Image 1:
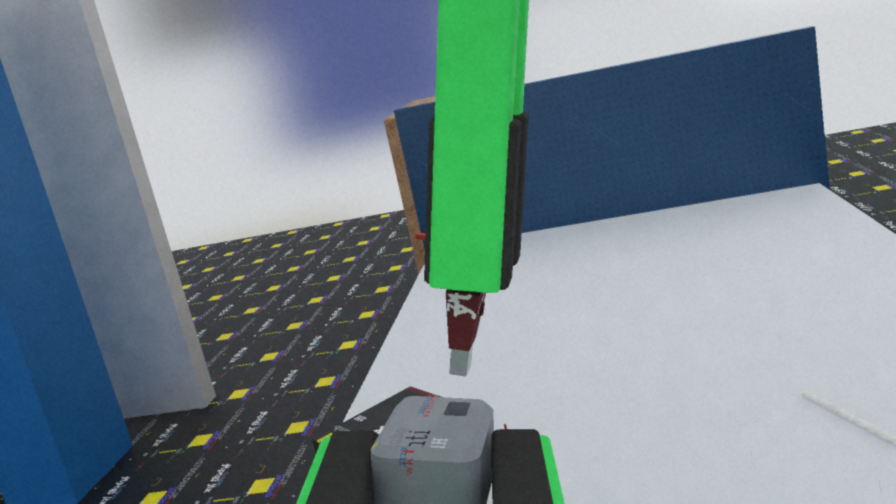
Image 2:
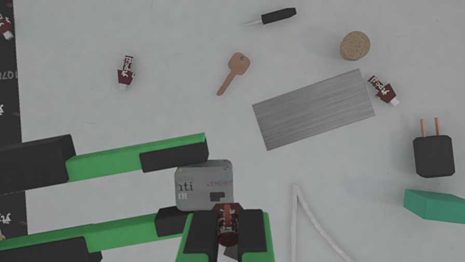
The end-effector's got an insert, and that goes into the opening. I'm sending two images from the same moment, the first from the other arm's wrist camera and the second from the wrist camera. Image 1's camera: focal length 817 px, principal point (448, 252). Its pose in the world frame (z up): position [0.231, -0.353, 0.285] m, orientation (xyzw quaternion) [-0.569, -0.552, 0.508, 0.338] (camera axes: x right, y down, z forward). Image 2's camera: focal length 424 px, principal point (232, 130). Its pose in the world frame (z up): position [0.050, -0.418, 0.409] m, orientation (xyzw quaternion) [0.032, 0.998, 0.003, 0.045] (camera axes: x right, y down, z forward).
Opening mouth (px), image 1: (457, 408)
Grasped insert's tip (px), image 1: (459, 370)
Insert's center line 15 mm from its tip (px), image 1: (466, 303)
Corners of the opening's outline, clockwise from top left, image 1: (448, 401), (471, 402), (465, 416), (442, 415)
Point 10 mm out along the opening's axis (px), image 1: (456, 363)
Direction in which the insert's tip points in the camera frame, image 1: [-0.09, 0.98, 0.20]
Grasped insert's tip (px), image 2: (227, 201)
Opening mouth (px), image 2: (217, 196)
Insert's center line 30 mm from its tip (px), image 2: (228, 235)
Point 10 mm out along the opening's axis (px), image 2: (216, 204)
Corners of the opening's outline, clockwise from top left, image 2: (209, 192), (224, 191), (225, 201), (210, 201)
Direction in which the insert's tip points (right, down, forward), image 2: [-0.03, -0.28, 0.96]
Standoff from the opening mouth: 6.6 mm
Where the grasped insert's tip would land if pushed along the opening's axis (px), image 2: (227, 196)
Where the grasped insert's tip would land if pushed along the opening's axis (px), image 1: (460, 399)
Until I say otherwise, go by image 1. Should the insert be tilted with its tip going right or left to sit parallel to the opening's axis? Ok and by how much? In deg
Right, 6°
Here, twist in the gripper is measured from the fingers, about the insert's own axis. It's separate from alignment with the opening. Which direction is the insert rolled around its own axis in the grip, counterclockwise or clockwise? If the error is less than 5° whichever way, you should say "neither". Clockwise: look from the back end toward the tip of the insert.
neither
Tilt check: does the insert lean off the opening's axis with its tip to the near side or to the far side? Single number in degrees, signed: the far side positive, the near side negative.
-1
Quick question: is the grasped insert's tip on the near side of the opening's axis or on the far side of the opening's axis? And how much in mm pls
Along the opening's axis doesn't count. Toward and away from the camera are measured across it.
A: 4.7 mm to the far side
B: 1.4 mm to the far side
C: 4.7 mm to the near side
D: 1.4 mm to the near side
A
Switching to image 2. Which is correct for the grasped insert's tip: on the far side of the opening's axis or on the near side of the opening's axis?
Near side
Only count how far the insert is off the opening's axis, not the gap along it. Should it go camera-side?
No.
